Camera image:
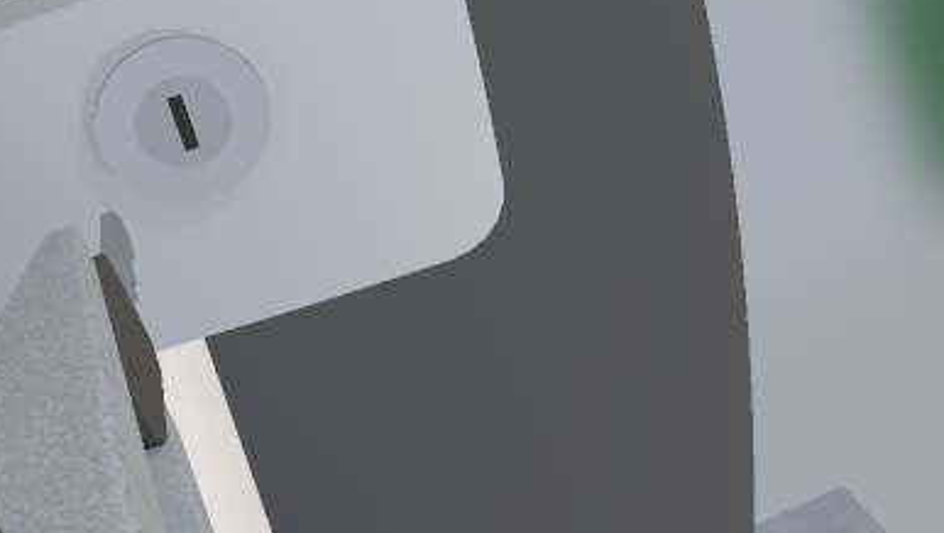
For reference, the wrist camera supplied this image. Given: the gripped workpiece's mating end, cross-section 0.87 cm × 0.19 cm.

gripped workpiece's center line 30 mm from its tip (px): (122, 348)
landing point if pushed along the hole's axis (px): (118, 200)
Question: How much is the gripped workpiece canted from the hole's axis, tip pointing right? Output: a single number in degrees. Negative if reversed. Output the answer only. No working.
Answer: -1
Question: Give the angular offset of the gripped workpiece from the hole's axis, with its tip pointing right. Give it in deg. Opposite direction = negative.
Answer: -1
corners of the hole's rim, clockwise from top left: (166, 98), (181, 93), (199, 147), (185, 151)
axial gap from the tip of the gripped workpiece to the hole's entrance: 9 mm
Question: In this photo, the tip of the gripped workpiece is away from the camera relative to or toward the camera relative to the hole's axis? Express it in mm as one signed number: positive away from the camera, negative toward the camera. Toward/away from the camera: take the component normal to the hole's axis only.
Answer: 12
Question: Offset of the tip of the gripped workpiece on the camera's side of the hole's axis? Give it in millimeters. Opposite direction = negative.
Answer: -12
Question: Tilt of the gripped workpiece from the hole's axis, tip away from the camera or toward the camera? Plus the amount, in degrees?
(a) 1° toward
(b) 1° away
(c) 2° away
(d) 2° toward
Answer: d
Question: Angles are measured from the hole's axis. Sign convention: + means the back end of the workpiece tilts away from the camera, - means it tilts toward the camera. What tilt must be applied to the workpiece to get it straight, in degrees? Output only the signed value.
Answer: -2
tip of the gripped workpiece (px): (118, 226)
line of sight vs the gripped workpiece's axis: 30°
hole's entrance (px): (183, 123)
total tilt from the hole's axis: 3°
